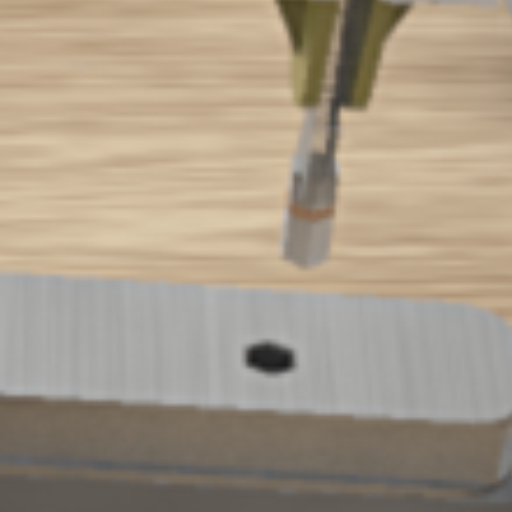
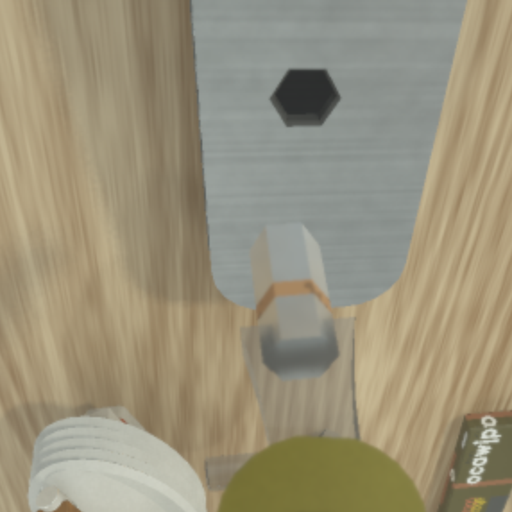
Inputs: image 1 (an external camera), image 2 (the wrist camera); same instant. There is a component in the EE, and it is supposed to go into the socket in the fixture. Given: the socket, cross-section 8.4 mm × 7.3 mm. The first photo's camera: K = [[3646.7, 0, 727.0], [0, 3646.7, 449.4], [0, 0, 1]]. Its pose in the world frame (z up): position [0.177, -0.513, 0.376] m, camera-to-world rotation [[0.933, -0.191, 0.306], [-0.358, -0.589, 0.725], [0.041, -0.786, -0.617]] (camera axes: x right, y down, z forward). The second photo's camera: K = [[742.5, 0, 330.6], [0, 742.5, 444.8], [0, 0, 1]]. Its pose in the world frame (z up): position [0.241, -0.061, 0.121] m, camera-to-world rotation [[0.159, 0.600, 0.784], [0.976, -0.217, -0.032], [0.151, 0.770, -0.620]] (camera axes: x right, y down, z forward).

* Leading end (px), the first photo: (303, 254)
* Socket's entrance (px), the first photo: (270, 358)
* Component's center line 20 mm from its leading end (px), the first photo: (318, 146)
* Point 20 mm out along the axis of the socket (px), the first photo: (284, 255)
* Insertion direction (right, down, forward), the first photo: [-0.18, 0.79, 0.59]
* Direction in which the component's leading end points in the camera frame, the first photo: [-0.18, 0.79, 0.59]
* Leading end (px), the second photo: (284, 245)
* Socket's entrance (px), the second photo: (305, 98)
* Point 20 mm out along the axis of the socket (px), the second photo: (326, 203)
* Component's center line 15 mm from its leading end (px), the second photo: (299, 347)
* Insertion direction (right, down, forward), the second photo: [-0.14, -0.85, 0.50]
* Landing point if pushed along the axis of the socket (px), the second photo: (264, 114)
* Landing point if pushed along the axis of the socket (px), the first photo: (286, 379)
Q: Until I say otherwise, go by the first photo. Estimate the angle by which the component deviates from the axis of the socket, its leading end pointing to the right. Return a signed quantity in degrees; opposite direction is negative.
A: 0
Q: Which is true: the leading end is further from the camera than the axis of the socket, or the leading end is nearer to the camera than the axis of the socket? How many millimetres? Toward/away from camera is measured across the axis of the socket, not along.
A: 5.0 mm nearer
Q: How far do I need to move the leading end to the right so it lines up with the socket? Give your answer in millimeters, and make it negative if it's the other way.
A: -2.9
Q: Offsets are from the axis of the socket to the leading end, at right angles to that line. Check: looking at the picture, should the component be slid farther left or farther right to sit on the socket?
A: Farther left
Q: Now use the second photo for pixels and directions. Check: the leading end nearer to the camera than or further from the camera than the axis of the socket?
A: Further
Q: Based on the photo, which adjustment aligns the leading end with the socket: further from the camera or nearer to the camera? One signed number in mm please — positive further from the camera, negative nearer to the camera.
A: -1.2
